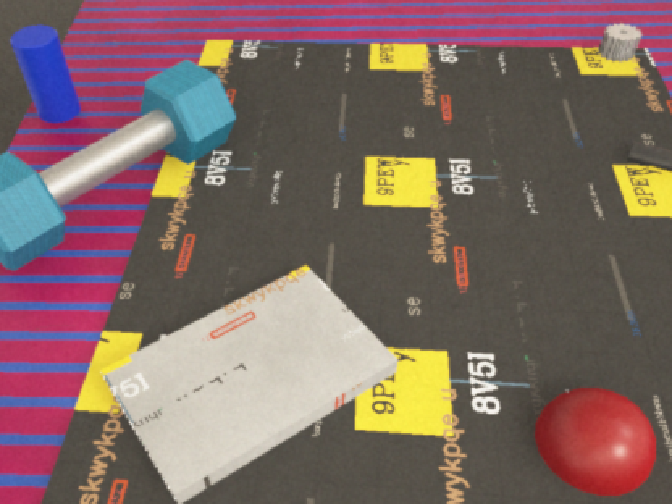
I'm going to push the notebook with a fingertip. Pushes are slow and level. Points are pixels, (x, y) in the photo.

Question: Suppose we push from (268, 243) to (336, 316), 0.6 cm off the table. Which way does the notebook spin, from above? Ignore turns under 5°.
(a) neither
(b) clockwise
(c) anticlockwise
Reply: b
